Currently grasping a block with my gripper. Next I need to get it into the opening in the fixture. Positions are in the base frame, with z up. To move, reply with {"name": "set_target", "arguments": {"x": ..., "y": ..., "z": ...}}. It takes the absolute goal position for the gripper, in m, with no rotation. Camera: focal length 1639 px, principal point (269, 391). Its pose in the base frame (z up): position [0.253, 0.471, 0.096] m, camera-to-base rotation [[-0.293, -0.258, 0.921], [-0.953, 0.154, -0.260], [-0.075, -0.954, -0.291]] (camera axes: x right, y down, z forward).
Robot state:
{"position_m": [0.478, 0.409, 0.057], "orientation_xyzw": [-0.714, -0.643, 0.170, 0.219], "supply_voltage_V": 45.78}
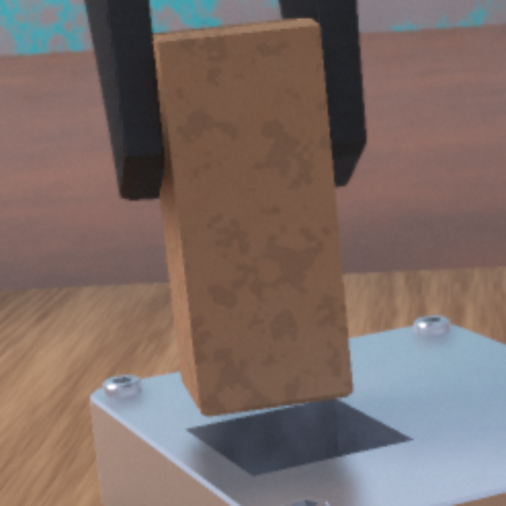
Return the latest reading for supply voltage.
45.78 V
